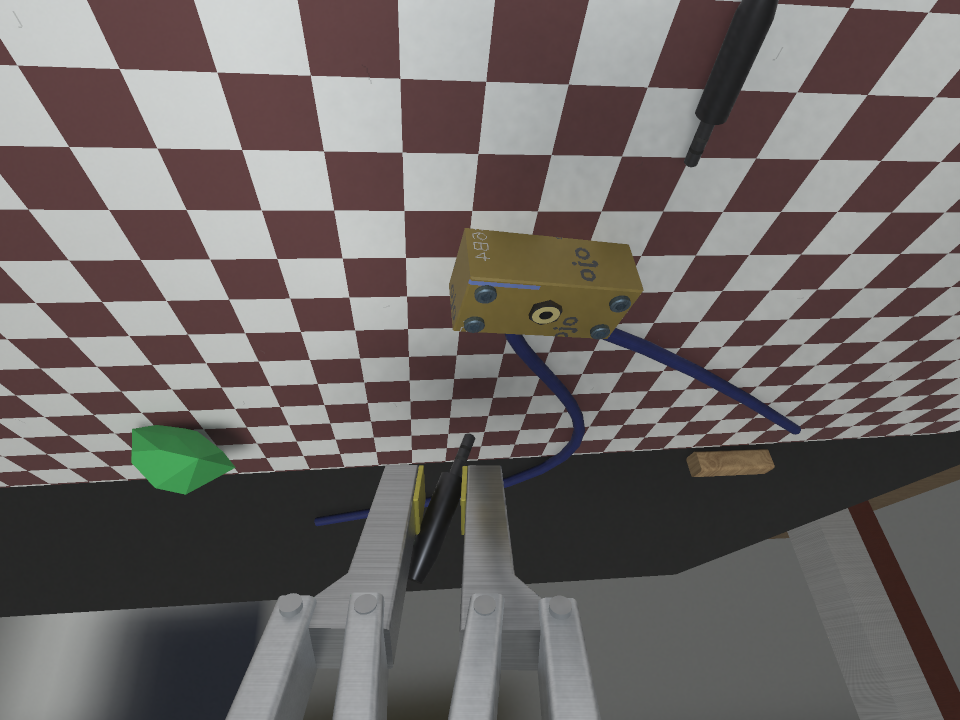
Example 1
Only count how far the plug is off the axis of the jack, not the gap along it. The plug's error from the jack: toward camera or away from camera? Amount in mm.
Away from camera, 16.1 mm.
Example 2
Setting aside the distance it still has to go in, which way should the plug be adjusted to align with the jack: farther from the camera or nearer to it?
Nearer
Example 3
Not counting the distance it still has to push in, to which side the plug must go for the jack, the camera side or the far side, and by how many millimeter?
To the camera side, 16.1 mm.
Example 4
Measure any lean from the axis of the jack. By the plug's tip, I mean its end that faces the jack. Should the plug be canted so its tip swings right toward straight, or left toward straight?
Left
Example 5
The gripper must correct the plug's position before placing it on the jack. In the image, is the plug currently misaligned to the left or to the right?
To the left
